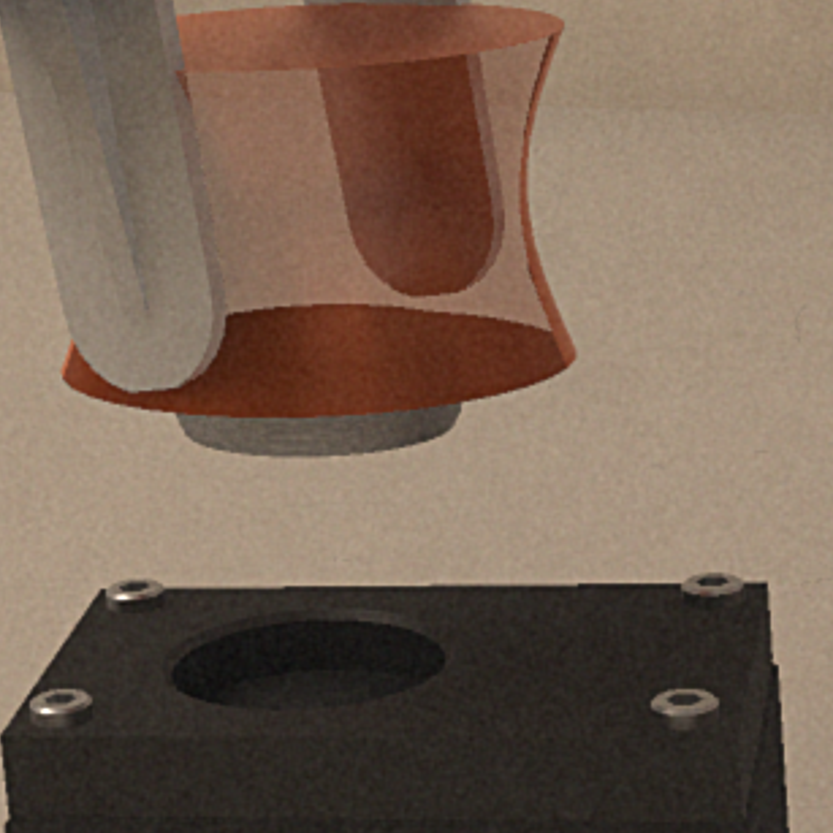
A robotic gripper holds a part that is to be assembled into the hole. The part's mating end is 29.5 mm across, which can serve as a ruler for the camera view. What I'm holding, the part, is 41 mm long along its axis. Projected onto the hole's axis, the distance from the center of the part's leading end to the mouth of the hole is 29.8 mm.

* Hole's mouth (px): (307, 657)
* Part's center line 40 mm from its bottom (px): (301, 46)
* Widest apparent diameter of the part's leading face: 270 px
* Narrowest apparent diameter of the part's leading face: 60 px
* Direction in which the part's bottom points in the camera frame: [0.07, 0.99, 0.16]
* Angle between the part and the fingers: 10°
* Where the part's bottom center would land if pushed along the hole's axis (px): (343, 694)
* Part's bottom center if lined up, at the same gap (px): (282, 396)
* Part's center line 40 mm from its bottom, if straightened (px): (285, 51)
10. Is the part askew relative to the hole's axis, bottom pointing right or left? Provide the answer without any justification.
Left
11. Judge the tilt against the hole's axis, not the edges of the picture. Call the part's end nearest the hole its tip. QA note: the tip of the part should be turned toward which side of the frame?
Right
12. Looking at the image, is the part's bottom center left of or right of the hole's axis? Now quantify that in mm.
Right, 3.5 mm
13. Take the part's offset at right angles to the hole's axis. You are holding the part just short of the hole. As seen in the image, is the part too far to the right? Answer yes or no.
Yes
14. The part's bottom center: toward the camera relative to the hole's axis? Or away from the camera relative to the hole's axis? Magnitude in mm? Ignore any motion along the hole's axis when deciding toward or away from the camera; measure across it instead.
Toward, 12.3 mm
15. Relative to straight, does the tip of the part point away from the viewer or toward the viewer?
toward
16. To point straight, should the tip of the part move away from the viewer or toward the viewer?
away
